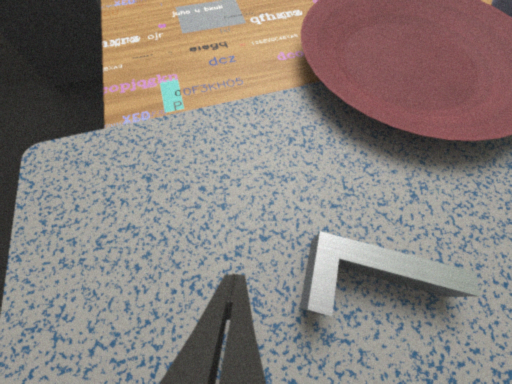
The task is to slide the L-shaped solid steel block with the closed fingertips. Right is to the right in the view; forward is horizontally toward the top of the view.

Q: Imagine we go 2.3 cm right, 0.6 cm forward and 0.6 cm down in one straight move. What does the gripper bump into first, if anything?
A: Nothing
